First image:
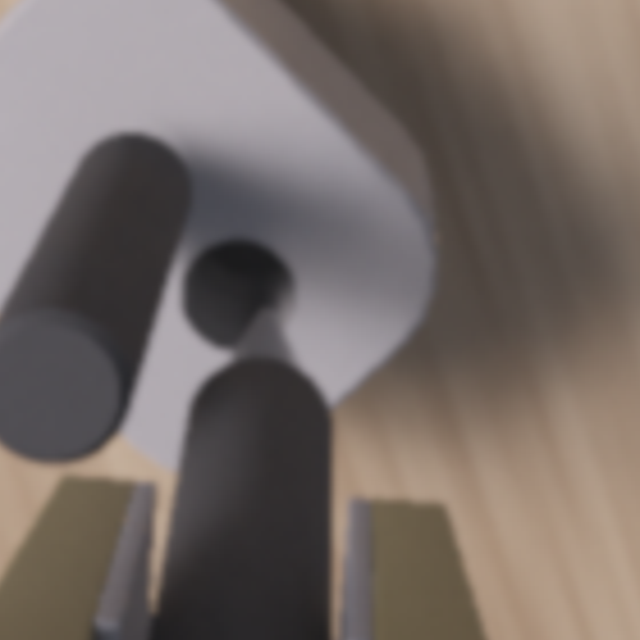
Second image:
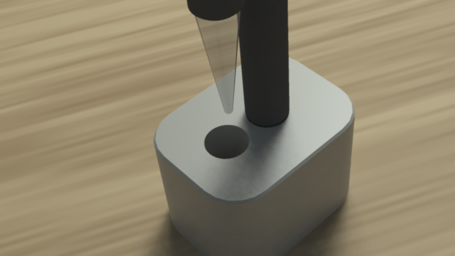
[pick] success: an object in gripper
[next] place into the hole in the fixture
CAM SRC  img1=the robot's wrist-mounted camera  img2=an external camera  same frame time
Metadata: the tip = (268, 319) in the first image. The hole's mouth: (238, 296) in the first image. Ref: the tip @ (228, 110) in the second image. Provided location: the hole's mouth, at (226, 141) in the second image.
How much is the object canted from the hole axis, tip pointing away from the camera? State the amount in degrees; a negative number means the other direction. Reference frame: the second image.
+1

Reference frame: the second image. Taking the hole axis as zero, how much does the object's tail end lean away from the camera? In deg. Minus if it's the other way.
-1

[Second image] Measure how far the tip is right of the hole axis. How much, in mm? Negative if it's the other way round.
+1.5

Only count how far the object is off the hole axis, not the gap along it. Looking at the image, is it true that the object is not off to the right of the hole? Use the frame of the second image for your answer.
No

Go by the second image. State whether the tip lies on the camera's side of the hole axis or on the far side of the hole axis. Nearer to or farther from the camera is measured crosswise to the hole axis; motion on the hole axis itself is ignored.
camera's side

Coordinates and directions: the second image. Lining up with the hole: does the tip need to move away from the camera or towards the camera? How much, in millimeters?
away, 4.1 mm
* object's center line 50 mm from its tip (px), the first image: (255, 475)
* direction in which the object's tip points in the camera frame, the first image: [0.03, -0.36, 0.93]
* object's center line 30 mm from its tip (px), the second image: (218, 23)
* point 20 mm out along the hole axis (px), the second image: (220, 91)
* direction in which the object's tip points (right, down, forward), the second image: [0.08, 0.66, 0.75]
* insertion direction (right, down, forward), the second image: [0.08, 0.67, 0.74]
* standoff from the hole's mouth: 16.8 mm
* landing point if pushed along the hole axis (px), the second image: (233, 151)
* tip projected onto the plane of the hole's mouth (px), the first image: (274, 279)
